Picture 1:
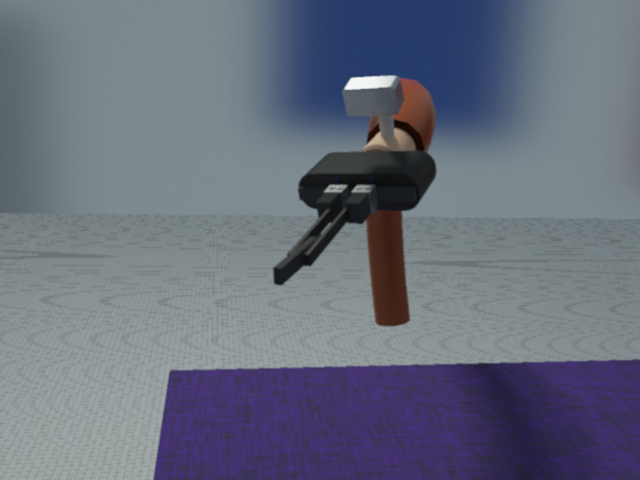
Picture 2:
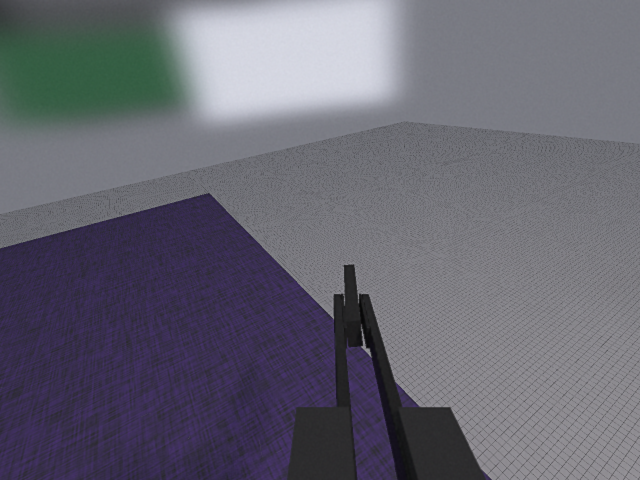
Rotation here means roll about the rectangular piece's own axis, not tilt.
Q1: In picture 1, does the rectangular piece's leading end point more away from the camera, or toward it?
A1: Toward
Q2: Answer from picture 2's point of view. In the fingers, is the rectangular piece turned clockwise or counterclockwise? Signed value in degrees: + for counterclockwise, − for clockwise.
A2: 7
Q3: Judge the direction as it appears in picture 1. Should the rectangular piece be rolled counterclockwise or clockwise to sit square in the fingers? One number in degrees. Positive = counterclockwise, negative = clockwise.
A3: 7
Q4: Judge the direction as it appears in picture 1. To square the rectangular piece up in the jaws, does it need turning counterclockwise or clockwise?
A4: Counterclockwise
